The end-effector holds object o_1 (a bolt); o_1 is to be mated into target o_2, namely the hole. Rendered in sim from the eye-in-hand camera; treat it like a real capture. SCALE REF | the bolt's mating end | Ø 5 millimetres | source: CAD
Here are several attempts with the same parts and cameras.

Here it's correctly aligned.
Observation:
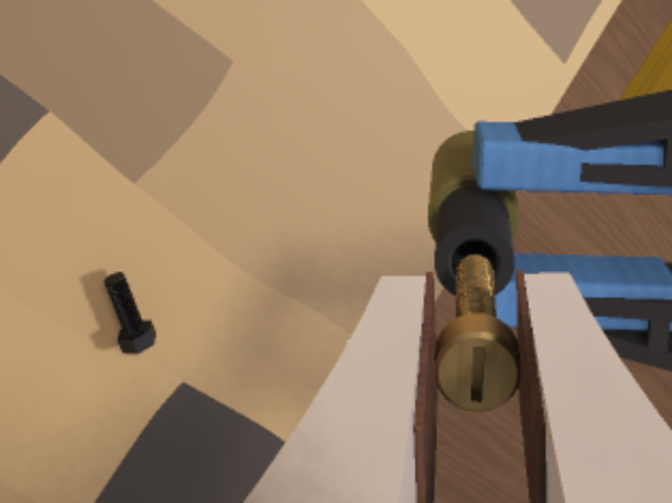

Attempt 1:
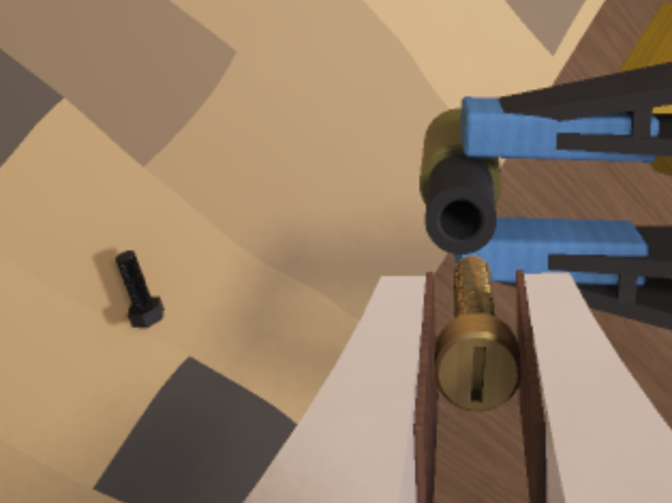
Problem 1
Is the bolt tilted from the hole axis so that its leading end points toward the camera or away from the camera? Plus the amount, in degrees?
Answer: away, 0.1 degrees
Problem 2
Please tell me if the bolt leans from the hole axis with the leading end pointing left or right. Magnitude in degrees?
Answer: left, 0.6 degrees
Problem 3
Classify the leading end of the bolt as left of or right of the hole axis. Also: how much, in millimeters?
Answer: right, 1 mm
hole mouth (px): (460, 220)
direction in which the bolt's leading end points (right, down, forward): [0.02, -0.20, 0.98]

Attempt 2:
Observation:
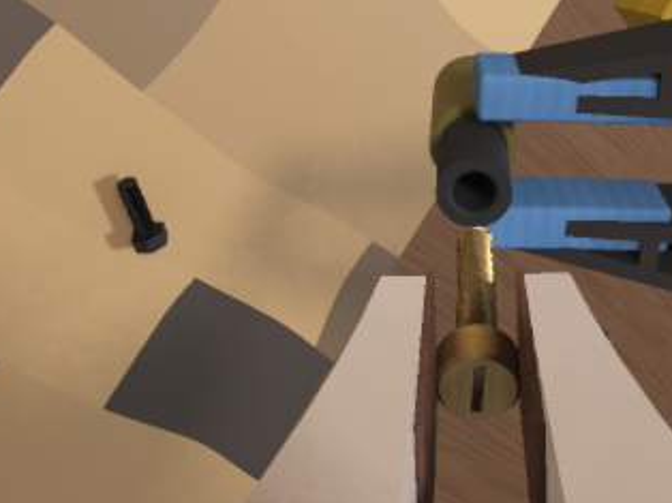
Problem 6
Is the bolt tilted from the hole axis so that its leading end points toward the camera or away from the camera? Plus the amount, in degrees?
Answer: toward, 6.8 degrees
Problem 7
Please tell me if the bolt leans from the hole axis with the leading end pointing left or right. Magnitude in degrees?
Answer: right, 0.2 degrees
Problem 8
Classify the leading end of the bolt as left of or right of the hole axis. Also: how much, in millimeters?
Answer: 0 mm
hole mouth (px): (474, 193)
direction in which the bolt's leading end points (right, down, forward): [0.04, -0.42, 0.91]

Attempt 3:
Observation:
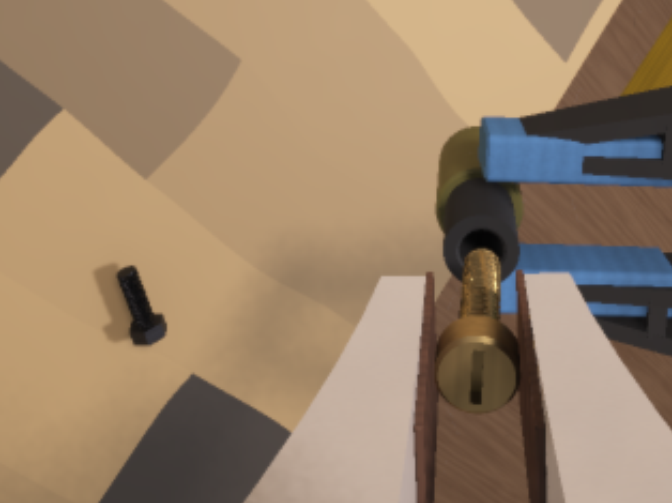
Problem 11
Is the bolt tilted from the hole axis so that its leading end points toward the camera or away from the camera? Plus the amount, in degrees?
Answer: toward, 2.6 degrees
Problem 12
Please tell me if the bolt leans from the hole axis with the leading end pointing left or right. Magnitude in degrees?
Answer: right, 2.4 degrees
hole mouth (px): (481, 251)
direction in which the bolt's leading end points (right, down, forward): [0.08, -0.24, 0.97]

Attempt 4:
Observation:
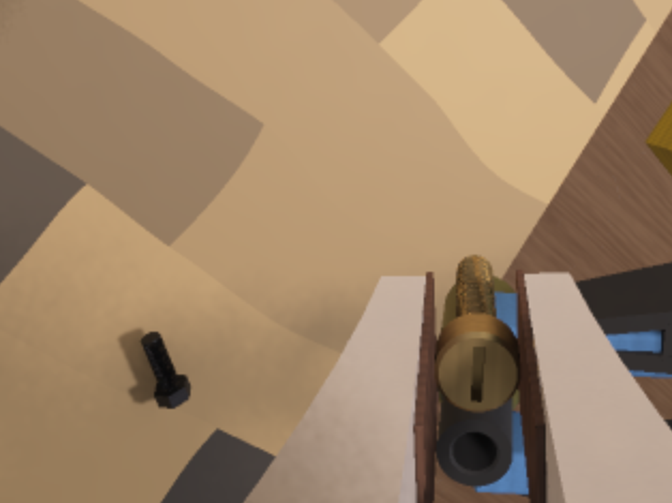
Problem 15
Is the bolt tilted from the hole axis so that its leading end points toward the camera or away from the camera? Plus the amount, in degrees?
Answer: away, 3.2 degrees
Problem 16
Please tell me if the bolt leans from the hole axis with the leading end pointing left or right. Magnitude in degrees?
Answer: left, 2.5 degrees
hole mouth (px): (474, 453)
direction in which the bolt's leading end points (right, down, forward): [0.04, -0.20, 0.98]

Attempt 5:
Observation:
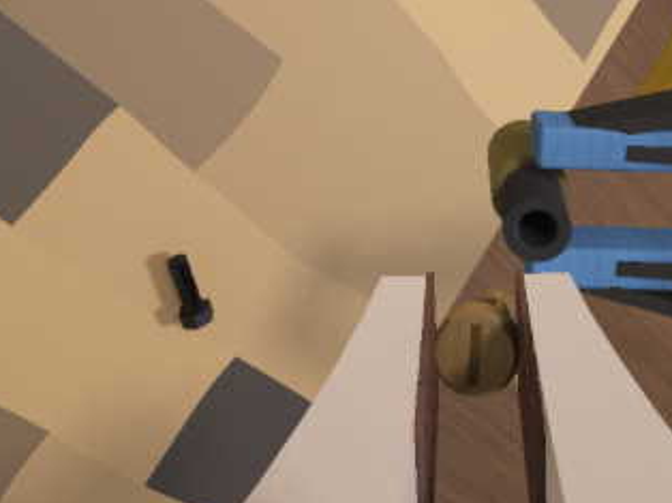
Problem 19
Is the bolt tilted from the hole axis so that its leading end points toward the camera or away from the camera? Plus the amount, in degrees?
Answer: away, 15.4 degrees
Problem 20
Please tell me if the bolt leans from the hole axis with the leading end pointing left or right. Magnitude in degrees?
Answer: right, 4.8 degrees
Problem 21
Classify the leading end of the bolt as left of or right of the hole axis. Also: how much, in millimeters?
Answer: left, 7 mm
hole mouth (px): (537, 230)
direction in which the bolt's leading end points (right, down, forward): [0.16, 0.05, 0.99]

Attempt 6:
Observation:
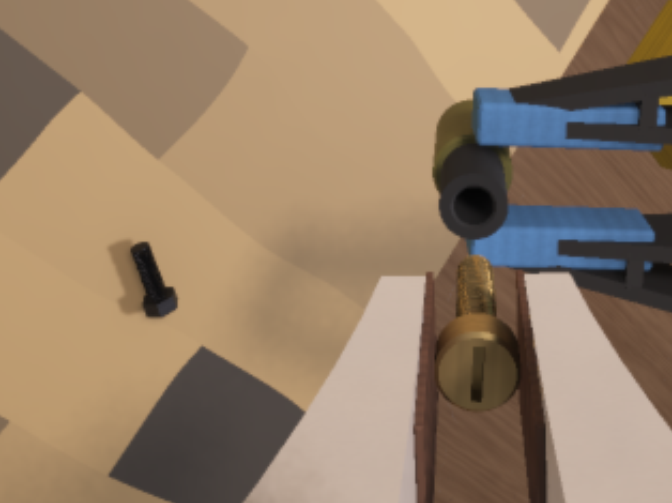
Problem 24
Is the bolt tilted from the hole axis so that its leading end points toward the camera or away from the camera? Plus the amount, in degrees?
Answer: 0.0 degrees
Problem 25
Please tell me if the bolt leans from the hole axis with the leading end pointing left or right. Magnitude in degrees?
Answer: right, 0.2 degrees
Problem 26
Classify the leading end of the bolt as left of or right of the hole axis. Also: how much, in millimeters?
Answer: 0 mm
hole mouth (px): (473, 206)
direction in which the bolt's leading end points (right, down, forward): [0.04, -0.20, 0.98]

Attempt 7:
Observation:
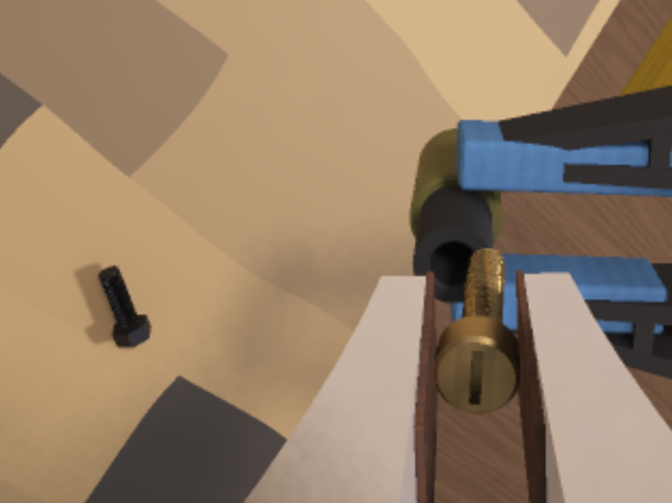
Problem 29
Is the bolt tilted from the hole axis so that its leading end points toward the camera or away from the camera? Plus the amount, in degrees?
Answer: toward, 2.5 degrees
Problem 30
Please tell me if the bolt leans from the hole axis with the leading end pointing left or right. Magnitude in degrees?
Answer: right, 3.1 degrees
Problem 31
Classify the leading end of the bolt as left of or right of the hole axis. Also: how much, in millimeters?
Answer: right, 5 mm
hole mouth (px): (453, 265)
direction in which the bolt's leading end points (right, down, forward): [0.10, -0.25, 0.96]
